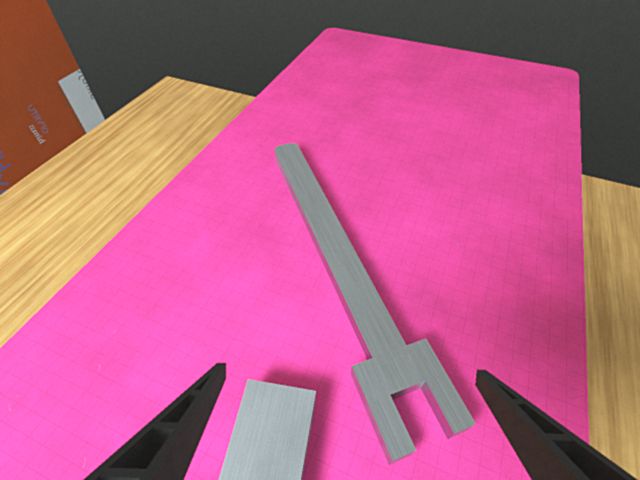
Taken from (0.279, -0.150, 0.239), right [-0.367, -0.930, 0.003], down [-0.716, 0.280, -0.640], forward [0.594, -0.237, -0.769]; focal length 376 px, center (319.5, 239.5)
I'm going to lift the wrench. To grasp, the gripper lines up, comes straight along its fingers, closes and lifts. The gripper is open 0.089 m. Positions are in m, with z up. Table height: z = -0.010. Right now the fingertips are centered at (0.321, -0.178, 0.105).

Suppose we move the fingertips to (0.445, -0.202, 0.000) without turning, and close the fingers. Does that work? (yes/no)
no
